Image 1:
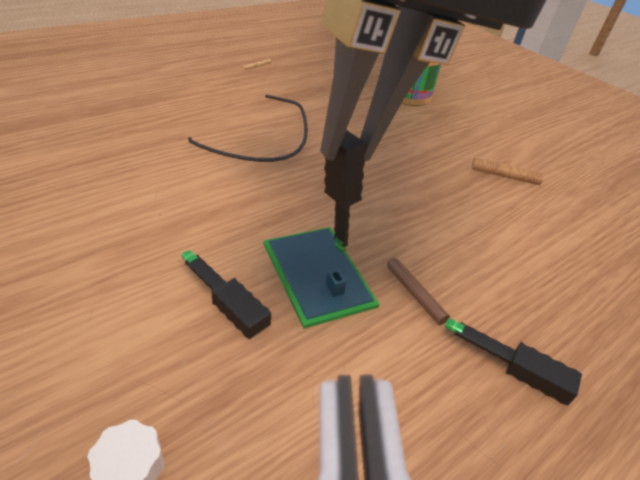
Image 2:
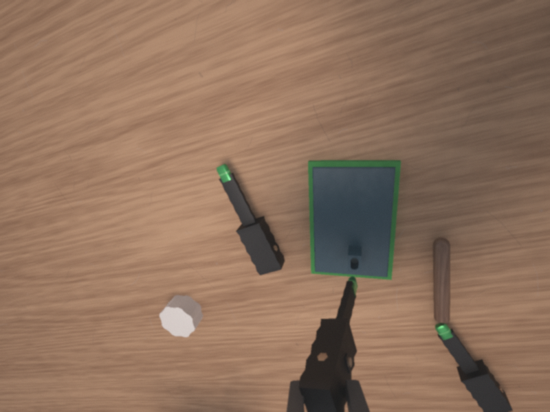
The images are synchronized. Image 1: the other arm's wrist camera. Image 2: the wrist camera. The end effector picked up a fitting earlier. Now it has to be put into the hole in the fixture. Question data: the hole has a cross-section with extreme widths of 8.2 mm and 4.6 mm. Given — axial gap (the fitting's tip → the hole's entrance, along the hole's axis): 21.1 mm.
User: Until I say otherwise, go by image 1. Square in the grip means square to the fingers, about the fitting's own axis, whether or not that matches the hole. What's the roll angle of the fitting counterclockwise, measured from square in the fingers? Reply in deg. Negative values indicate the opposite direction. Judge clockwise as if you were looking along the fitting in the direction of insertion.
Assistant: 14

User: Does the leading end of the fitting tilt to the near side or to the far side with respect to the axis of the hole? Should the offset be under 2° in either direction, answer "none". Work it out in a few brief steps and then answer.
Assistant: If it were straight, the fitting would be seen about 47° from end-on
It's seen about 44° from end-on
Its back end leans 47 - 44 = 3° to the near side, so its leading end points to the far side
Answer: Far side
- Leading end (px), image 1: (340, 250)
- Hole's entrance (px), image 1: (337, 276)
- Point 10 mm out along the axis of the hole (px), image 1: (339, 265)
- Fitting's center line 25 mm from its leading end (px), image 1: (341, 219)
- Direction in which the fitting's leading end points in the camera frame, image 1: [0.00, 0.71, 0.71]
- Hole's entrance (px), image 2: (354, 264)
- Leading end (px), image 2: (353, 281)
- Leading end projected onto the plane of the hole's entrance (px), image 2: (354, 261)
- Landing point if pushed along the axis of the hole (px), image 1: (336, 274)
